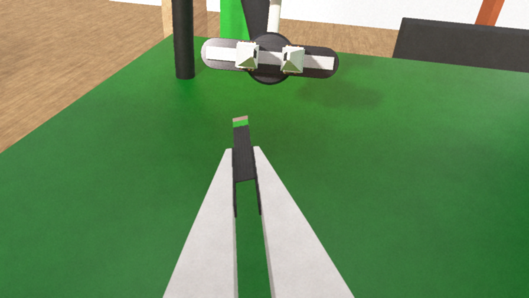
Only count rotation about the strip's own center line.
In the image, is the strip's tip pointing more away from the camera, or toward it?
away
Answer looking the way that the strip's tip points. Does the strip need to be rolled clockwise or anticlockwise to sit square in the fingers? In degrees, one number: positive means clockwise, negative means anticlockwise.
+8.2
